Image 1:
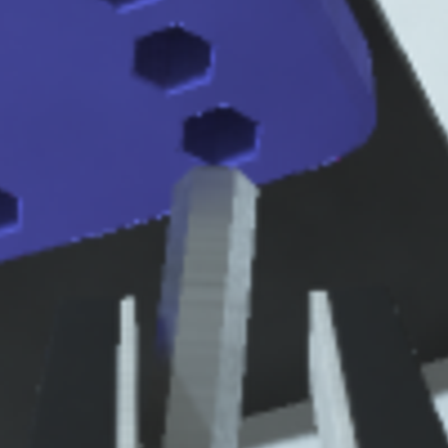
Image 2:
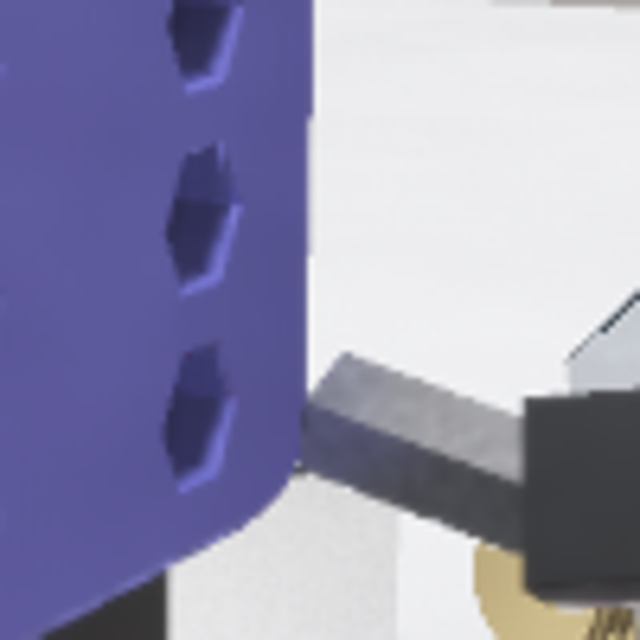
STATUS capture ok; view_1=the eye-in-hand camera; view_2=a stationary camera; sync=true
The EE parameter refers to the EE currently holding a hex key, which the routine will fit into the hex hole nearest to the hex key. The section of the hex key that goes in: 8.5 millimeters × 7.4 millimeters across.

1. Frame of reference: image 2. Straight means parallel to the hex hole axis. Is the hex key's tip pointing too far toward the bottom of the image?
No

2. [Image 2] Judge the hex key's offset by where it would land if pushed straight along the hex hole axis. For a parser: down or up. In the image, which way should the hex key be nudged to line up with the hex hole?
down

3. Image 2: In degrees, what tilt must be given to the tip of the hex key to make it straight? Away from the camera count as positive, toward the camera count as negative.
-5°

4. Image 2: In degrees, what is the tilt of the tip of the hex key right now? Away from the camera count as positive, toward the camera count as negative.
+5°
